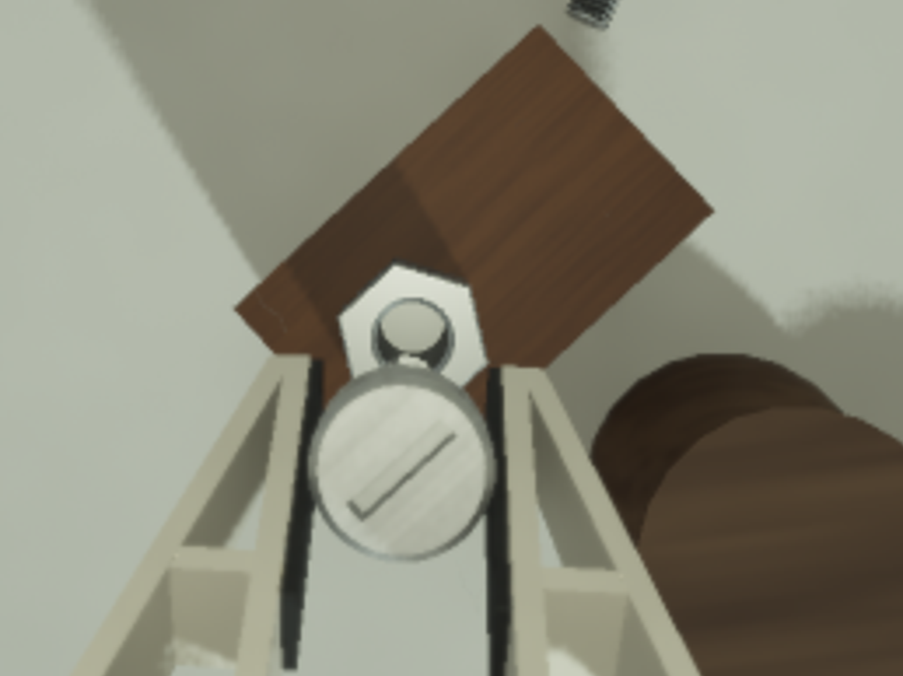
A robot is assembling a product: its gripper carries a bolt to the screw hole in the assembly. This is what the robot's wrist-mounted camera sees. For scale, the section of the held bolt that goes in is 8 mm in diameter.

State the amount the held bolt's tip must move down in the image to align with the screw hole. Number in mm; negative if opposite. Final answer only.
-2
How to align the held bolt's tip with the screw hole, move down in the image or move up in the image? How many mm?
up, 2 mm
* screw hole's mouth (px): (412, 339)
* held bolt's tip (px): (404, 390)
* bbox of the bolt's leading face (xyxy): [370, 356, 439, 425]
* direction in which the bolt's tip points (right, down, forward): [0.05, 0.03, 1.00]
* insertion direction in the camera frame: [0.05, 0.03, 1.00]
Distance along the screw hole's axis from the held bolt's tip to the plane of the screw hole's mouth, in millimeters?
Unclear when looking along the axis: roughly 30 to 51 mm. A look from the side would help.
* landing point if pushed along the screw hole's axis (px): (406, 356)
